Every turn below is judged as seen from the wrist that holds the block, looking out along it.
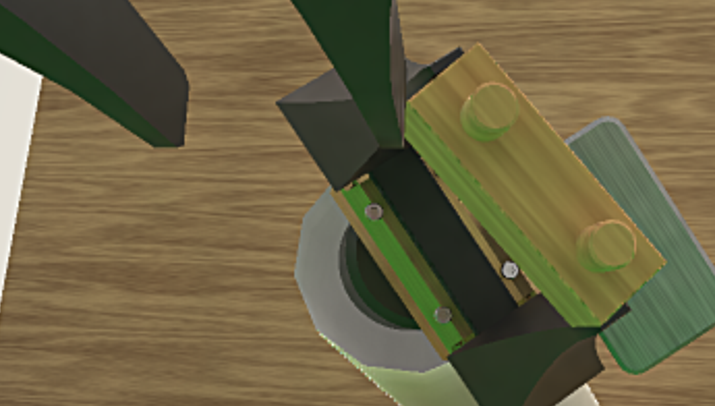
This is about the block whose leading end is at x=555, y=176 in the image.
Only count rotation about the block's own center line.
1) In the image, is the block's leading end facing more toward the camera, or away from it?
toward
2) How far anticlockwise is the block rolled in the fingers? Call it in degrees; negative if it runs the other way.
-8
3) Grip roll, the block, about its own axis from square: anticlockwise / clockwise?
clockwise
